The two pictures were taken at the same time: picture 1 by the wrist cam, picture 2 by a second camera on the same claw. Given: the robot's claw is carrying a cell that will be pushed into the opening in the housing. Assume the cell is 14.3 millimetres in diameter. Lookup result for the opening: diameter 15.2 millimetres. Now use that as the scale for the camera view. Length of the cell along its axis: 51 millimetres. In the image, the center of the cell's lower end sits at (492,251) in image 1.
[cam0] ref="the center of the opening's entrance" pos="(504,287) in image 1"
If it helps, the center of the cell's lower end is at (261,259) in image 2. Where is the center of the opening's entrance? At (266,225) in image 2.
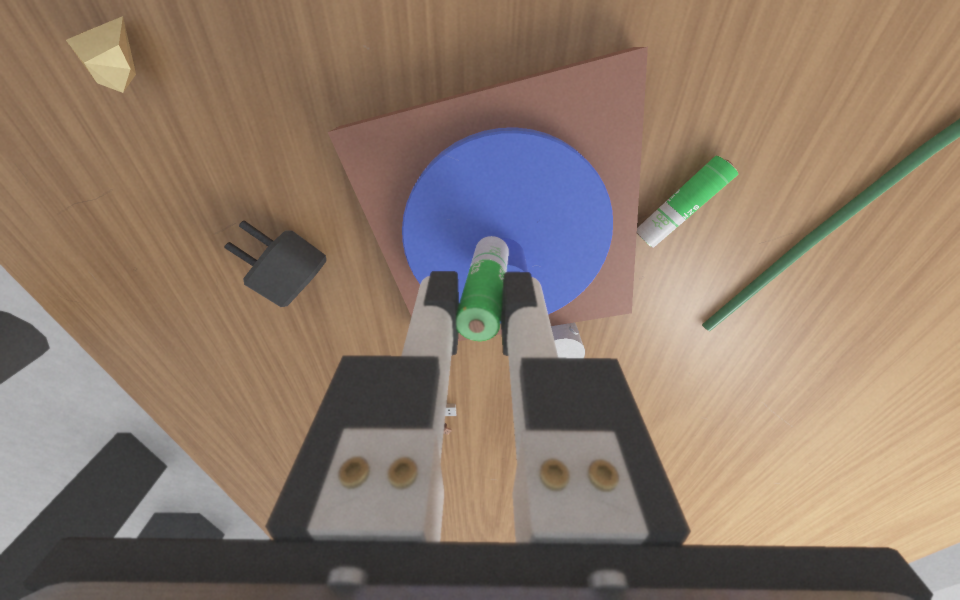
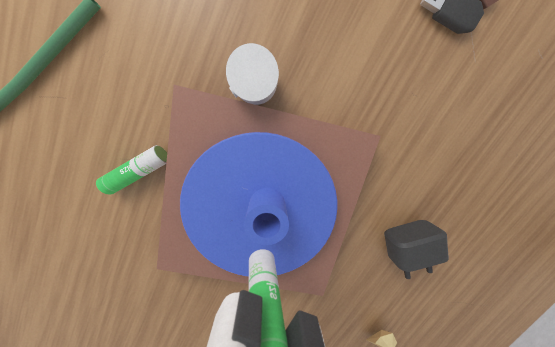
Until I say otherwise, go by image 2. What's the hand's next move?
Tilt the cell's rear end 6° left and 4° towards the camera, pivoting on its tip. Shift the cell 1.7 mm right and 20.7 mm towards the camera. Then push it straight in.
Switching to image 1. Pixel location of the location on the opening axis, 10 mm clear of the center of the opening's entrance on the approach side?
(505,300)
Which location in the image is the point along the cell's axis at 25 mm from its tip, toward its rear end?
(485,281)
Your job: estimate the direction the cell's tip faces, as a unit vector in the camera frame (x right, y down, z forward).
[0.12, -0.57, 0.81]
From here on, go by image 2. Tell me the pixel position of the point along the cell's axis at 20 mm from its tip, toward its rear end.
(263,291)
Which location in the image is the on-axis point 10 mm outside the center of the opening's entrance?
(266,235)
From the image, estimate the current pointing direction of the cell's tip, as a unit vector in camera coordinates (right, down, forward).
[-0.13, -0.32, 0.94]
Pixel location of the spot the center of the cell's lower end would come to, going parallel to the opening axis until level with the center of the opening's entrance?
(261,257)
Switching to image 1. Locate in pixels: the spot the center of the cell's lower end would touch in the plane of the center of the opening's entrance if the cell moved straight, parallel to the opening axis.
(492,249)
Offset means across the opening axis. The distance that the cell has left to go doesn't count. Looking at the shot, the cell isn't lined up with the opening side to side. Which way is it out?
Left
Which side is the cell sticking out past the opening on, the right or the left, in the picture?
left
